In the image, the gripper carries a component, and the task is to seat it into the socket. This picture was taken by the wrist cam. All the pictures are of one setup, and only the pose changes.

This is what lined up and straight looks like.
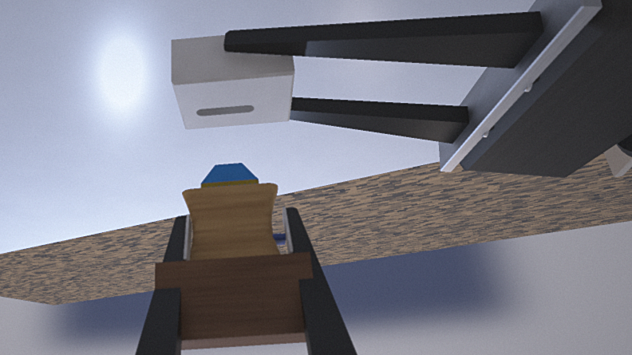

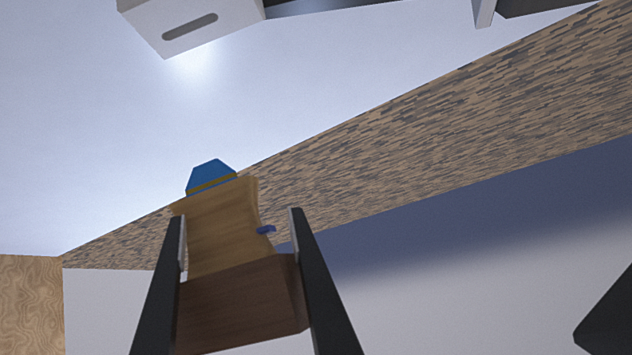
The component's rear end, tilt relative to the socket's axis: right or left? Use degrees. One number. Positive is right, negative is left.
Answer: 5.8
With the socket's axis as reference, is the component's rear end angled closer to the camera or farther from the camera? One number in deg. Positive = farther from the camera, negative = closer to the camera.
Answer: 4.7
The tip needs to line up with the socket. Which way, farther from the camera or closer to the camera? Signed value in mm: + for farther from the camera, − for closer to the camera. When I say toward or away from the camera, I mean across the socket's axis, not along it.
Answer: -17.7
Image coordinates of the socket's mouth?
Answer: [189, 27]
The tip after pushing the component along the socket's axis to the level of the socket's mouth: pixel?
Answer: [189, 54]

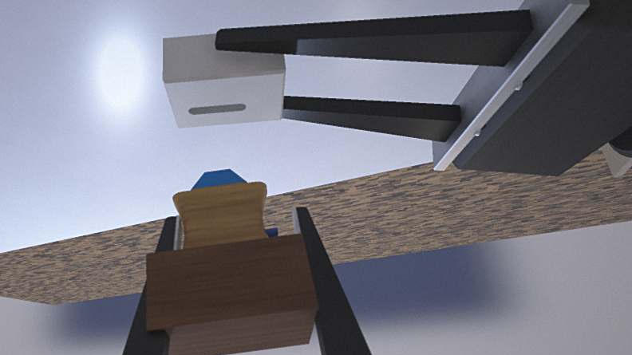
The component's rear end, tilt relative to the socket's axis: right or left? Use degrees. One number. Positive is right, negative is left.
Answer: 3.1
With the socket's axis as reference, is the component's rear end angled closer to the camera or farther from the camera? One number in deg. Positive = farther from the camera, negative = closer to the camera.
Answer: -10.9
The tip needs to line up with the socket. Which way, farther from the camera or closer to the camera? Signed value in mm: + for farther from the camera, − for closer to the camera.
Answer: -5.0
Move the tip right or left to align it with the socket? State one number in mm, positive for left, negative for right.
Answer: -1.4
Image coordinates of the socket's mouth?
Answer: [217, 109]
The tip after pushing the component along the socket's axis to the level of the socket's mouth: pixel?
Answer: [214, 115]

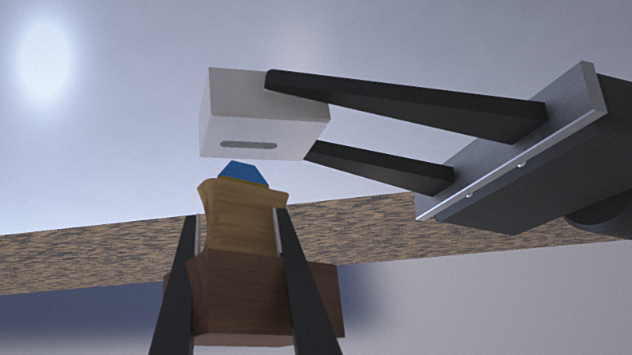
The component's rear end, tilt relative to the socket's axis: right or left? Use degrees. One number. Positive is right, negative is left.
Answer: -1.7
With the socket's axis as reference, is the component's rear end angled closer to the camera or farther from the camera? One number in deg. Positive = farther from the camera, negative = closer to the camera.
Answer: -0.5
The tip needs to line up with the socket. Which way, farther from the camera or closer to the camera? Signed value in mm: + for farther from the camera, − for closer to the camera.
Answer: 4.0
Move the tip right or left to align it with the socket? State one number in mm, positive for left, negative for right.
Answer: -3.3
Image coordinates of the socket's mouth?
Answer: [249, 145]
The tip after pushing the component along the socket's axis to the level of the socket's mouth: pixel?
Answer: [241, 141]

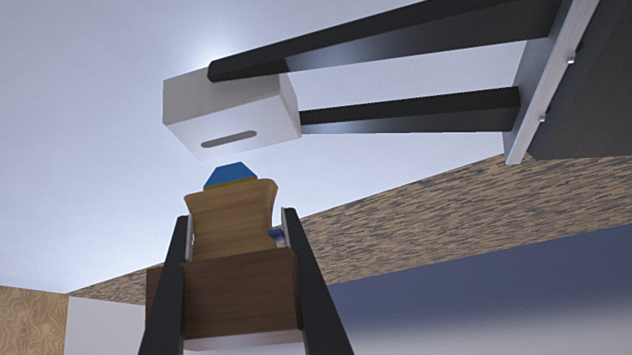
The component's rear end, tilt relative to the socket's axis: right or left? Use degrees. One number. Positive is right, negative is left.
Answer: 0.1
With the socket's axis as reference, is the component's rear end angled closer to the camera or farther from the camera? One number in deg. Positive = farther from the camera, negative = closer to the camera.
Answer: 0.0
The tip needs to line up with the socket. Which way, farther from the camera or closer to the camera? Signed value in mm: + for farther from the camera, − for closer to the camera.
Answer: -0.6
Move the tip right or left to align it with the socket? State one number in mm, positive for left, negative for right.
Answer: -0.4
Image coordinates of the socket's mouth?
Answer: [228, 139]
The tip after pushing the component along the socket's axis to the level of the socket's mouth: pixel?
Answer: [227, 140]

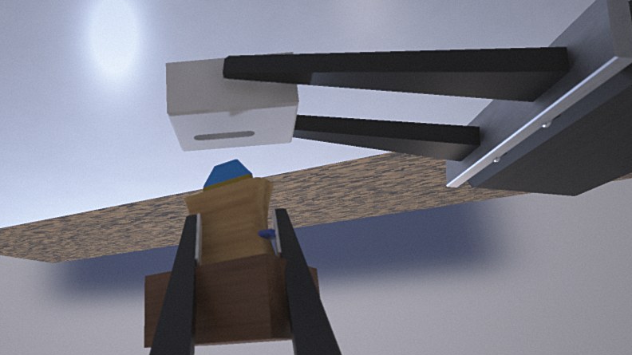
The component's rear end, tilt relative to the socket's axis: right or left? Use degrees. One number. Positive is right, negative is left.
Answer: -0.4
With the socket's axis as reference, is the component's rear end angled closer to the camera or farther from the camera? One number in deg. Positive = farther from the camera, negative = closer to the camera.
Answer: -2.3
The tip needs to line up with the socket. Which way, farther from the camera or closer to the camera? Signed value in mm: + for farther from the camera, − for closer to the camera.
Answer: -2.3
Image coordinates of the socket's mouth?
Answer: [224, 135]
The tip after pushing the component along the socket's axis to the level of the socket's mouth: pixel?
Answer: [224, 138]

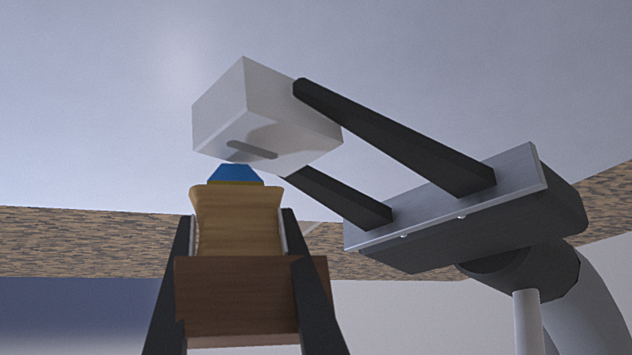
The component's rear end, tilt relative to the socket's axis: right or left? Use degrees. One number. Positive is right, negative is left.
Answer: 0.1
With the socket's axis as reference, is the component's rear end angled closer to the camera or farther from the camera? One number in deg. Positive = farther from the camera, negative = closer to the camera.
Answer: -0.7
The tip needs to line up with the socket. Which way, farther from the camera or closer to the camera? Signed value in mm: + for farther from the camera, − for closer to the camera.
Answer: -9.4
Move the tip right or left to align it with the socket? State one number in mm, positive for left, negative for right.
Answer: -8.5
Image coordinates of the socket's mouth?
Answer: [253, 150]
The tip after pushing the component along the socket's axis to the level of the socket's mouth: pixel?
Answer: [234, 162]

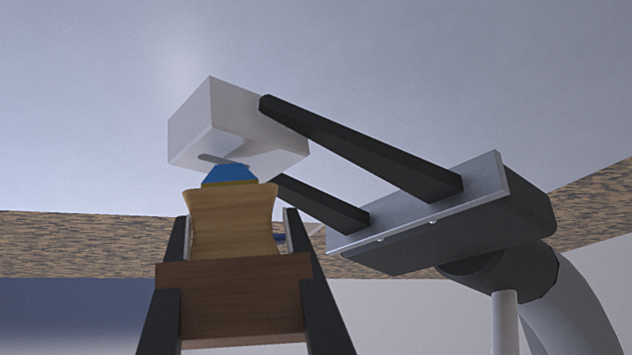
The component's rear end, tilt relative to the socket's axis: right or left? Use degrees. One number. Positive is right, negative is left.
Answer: 0.0
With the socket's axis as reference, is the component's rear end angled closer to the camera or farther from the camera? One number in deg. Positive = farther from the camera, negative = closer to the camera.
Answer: 0.0
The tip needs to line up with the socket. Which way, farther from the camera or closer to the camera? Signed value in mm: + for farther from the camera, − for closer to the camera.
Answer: 1.9
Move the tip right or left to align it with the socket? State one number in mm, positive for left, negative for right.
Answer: 1.6
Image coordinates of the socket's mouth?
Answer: [224, 162]
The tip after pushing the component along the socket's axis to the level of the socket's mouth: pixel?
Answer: [228, 160]
